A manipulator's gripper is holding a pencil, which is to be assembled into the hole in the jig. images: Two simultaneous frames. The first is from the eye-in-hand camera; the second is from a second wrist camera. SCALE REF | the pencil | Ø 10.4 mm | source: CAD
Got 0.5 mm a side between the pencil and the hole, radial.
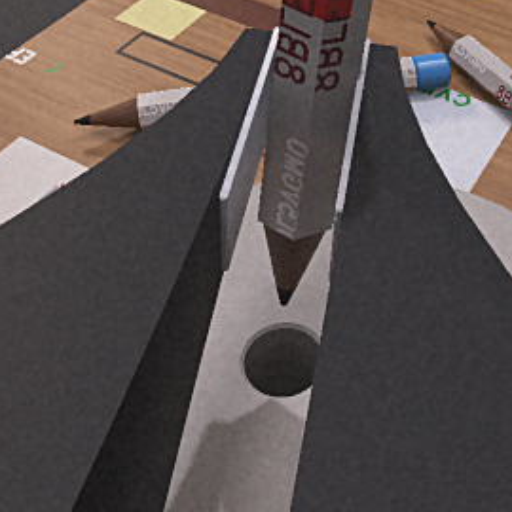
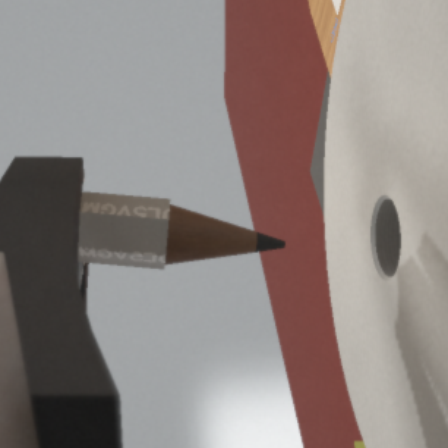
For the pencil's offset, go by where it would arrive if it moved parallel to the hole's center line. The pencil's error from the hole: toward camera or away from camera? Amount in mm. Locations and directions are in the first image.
Toward camera, 1.3 mm.

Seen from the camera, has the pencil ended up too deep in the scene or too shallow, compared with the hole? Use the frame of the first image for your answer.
Too shallow

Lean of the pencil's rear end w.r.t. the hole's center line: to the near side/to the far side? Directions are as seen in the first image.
far side

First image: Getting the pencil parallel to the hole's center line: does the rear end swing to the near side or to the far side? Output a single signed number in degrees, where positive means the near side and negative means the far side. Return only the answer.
+3.2

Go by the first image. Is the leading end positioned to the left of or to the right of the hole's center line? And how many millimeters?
0.4 mm left

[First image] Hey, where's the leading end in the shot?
(283, 302)

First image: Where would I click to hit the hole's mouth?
(284, 359)

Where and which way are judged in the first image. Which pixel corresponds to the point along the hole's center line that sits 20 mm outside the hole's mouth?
(288, 270)

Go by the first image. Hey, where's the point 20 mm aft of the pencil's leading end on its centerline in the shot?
(299, 192)

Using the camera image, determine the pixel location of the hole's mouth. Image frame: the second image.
(384, 237)

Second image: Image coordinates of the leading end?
(284, 244)

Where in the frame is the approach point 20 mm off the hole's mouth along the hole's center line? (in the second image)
(249, 237)

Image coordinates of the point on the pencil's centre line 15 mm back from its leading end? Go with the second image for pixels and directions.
(182, 235)

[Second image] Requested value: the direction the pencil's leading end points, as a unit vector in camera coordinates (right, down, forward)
[1.00, 0.09, -0.02]

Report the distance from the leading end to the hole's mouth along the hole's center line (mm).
15.0

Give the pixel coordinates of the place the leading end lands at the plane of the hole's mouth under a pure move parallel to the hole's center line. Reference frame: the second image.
(387, 244)

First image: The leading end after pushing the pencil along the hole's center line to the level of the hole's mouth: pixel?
(280, 367)
